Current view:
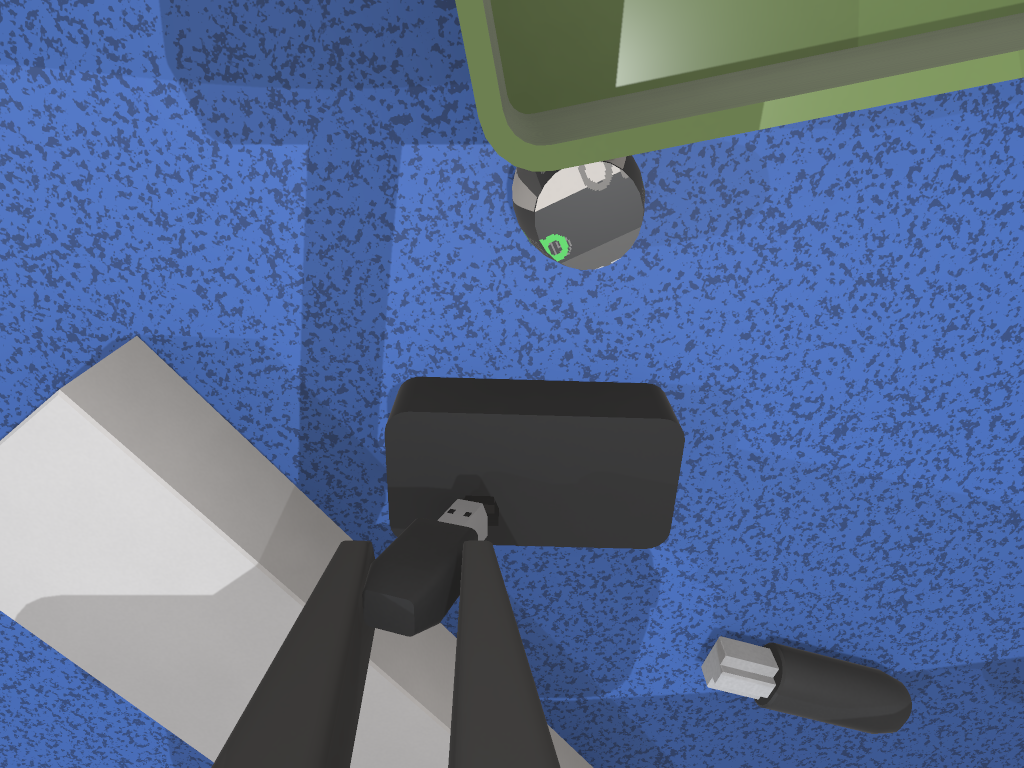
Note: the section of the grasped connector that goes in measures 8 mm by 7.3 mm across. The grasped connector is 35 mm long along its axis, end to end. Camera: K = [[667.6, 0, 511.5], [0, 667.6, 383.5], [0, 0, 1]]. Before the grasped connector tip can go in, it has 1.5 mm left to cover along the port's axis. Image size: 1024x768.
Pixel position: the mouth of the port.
x=479, y=510

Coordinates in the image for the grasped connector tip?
x=470, y=516

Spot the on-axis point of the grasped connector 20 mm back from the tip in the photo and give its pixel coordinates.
x=428, y=565

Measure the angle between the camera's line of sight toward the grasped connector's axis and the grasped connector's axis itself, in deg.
36

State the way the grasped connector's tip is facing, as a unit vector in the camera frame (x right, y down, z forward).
[0.33, -0.28, 0.90]

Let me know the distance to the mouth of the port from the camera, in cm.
14.5 cm

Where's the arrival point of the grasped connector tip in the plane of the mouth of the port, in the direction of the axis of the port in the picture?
x=470, y=512

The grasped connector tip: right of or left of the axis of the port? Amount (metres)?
0.0018 m left

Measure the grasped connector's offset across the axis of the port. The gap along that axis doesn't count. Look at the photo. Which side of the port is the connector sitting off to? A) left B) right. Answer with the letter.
A

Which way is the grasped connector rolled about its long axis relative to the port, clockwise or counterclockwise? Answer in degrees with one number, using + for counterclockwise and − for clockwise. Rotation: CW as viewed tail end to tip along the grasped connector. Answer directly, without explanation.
+2

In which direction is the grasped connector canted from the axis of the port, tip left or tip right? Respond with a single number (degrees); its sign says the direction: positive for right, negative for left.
+20

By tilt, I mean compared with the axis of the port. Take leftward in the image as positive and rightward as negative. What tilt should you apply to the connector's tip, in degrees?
20°

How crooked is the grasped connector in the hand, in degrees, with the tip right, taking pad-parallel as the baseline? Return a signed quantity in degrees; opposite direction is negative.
+19

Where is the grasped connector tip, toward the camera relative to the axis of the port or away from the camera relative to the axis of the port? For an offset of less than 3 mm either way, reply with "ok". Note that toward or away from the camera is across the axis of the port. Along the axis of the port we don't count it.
ok

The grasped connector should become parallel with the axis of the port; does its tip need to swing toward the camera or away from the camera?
Toward

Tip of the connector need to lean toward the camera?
Yes
